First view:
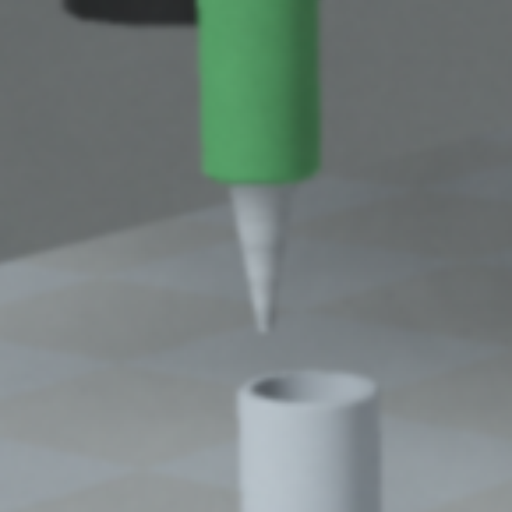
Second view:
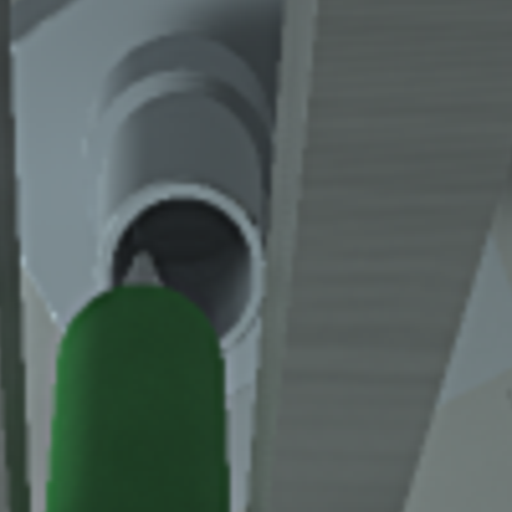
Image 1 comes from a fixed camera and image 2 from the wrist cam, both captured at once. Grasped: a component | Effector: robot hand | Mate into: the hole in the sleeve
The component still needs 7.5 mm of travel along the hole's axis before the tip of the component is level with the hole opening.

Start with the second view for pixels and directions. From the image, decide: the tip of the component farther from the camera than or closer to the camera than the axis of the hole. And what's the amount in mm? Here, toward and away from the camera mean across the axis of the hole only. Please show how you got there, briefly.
The second view: tip at (142, 263), hole at (182, 277)
The first view: tip at (265, 329), hole at (308, 387)
Let g be the gap along the axis, d the offset away from the second view's camera, and s the offset to the right in the second view
s ≈ -4.1 mm
In the second view it looks -1.4 mm out along the axis: 0.39 g + 0.92 d + 0.03 s = -1.4
In the first view it looks 7.9 mm out along the axis: 0.97 g - 0.24 d + 0.09 s = 7.9
Solving: g = 7.4 mm, d = -4.5 mm
Final answer: Closer, 4.5 mm

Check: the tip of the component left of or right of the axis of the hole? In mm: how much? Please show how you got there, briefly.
Tip at (142, 263), hole at (182, 277)
Gap along the axis ≈ 7.5 mm
Pushed straight in, it lands at (143, 229)
Its miss has a component of 39.1 px left
Scale that way ≈ 9.52 px/mm
Offset = 39.1 / 9.52 = 4.1 mm
Final answer: Left, 4.1 mm
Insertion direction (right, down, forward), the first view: [0.07, 0.97, 0.22]
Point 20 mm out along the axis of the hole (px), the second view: (183, 372)
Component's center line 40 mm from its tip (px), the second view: (139, 478)
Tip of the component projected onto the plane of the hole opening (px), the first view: (267, 383)
